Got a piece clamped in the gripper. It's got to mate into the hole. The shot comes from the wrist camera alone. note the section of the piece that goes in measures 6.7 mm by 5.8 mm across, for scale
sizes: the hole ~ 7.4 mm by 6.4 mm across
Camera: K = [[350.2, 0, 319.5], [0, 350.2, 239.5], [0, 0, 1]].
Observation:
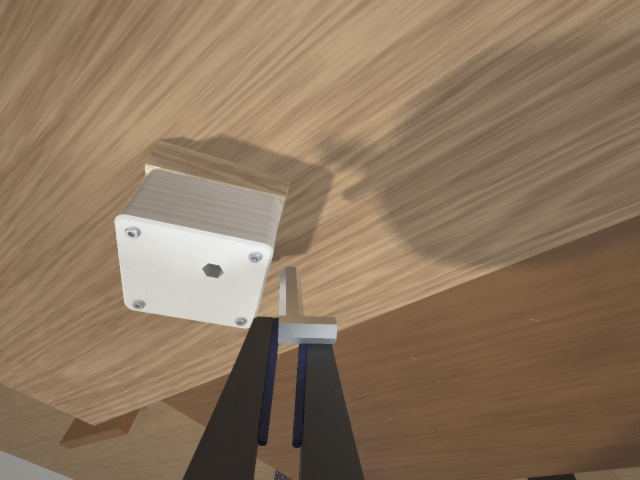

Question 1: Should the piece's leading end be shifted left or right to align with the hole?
Left
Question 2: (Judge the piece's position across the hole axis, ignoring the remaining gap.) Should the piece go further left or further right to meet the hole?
left
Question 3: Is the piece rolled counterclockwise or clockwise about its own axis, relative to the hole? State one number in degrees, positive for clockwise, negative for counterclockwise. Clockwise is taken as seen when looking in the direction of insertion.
-10
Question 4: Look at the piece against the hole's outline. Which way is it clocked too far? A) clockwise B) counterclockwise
B
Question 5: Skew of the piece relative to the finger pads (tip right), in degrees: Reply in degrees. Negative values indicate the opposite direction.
-4
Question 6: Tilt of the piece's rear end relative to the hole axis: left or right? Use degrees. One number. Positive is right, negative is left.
0
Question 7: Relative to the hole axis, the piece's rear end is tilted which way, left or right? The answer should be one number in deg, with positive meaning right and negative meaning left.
0
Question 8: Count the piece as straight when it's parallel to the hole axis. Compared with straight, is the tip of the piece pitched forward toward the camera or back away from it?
The tip is pitched back away from the camera.
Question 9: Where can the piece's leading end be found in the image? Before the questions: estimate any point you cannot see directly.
(290, 273)
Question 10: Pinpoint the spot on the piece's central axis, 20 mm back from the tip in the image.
(291, 305)
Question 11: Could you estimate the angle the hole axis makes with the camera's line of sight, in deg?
48°
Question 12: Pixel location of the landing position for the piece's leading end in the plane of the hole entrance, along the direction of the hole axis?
(290, 271)
